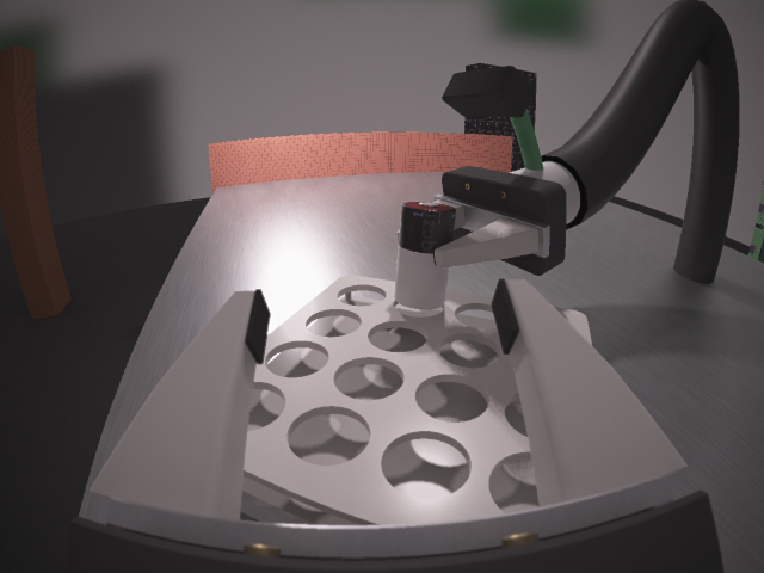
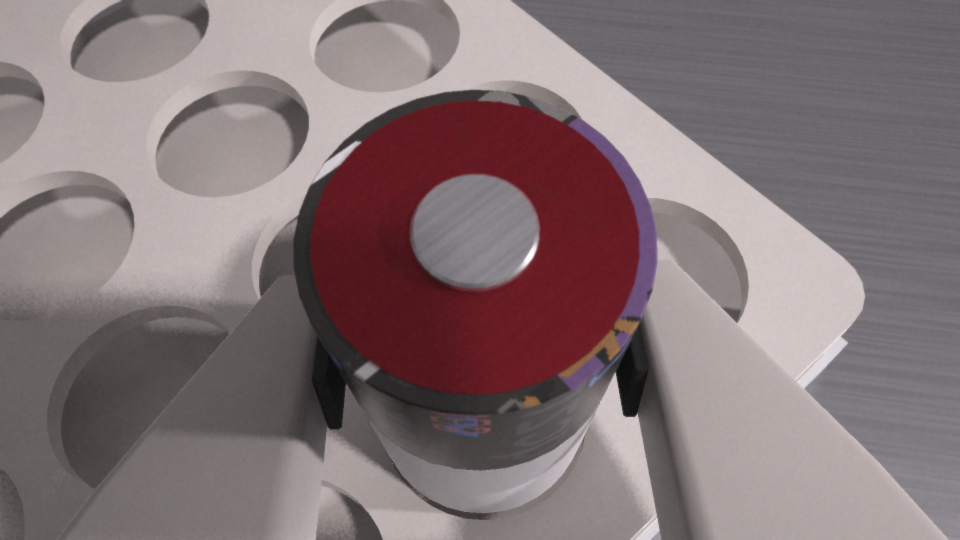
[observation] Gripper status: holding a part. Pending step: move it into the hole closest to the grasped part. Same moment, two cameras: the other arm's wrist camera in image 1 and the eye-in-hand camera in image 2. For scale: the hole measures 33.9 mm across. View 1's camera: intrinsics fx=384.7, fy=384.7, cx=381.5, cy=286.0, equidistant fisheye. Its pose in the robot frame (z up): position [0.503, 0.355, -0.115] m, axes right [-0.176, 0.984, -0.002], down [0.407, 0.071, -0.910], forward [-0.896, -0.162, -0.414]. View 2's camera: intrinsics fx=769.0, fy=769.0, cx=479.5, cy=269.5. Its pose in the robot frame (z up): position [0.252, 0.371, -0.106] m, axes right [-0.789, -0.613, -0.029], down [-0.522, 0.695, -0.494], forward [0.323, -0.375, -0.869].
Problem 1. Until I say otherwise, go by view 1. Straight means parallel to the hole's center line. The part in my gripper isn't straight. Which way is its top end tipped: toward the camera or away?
Away from the camera.
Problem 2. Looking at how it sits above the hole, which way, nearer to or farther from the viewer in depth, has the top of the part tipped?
Away from the viewer
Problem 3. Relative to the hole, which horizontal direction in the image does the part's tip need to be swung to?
Right
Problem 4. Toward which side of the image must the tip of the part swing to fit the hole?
Right
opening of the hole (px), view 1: [419, 304]
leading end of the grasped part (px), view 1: [419, 299]
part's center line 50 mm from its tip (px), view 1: [427, 223]
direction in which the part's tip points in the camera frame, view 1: [-0.06, 0.93, 0.36]
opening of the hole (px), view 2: [484, 415]
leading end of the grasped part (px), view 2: [482, 407]
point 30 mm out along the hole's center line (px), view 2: [478, 341]
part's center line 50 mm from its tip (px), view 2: [476, 283]
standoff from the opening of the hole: 3.9 mm
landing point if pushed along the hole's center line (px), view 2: [482, 415]
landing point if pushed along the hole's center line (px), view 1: [419, 304]
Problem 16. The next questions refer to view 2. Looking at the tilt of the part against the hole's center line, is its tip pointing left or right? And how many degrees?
left, 1°
